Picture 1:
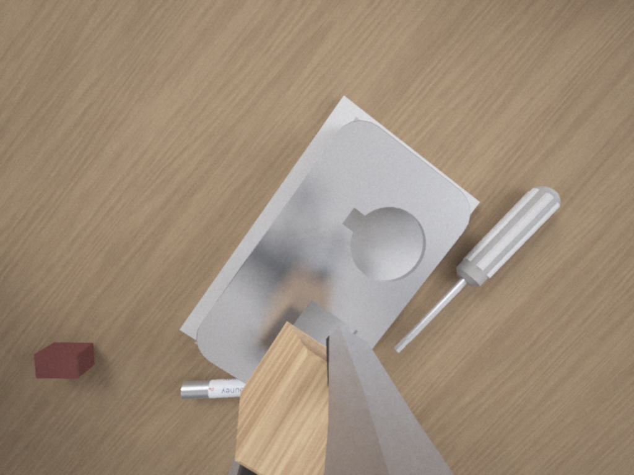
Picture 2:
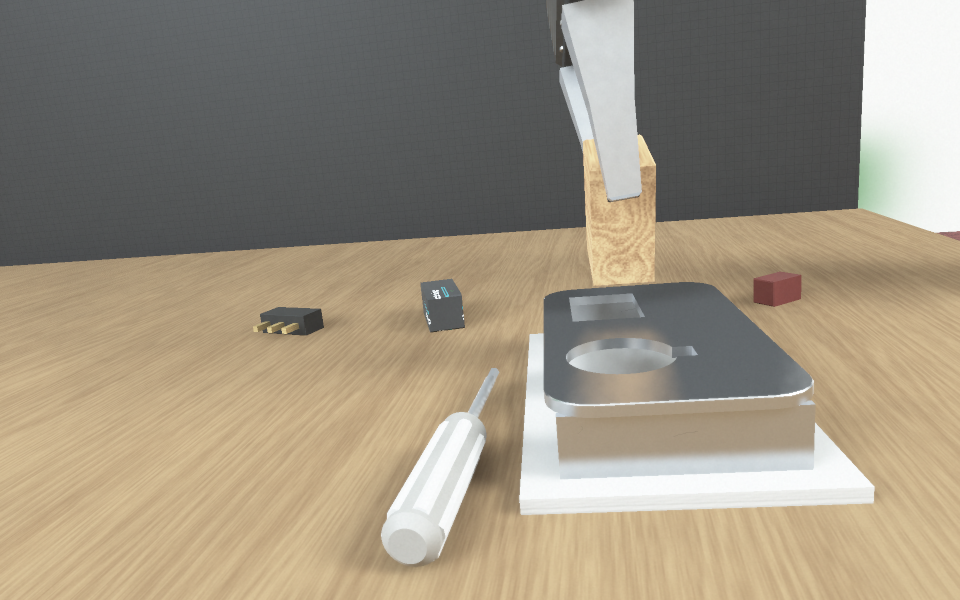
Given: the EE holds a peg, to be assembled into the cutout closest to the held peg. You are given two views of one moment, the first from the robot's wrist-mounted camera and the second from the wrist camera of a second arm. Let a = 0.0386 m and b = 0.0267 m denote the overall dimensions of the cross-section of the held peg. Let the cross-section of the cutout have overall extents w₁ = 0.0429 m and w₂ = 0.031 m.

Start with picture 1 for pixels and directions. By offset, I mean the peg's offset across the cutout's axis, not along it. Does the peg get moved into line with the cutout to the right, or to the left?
right
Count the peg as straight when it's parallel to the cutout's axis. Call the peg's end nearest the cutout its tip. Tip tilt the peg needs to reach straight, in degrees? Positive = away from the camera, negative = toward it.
-14°
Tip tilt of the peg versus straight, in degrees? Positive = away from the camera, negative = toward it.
+14°
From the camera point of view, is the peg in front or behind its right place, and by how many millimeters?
Behind, 4 mm
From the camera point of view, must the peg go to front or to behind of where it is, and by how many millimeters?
To front, 4 mm
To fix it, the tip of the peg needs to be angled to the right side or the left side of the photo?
It needs to be angled to the right side.
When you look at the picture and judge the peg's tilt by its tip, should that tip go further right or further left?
The tip should go further right.
